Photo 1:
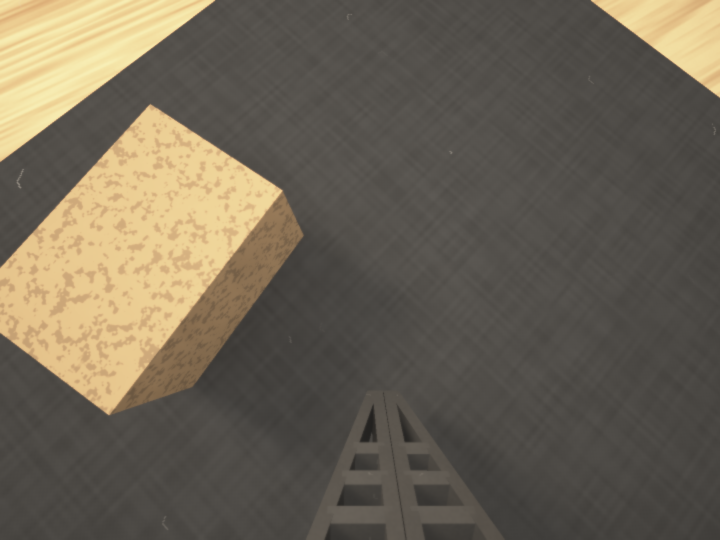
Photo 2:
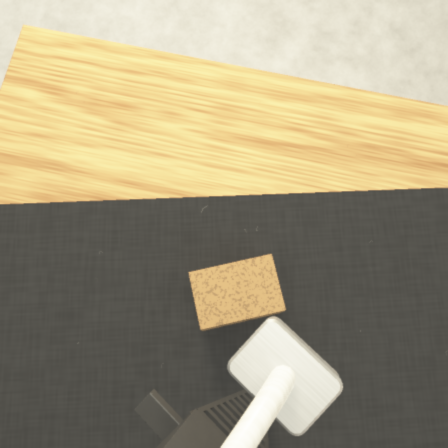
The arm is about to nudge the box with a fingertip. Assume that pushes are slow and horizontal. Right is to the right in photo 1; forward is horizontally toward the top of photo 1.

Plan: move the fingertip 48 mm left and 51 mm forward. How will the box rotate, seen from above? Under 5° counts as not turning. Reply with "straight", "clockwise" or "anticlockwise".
anticlockwise
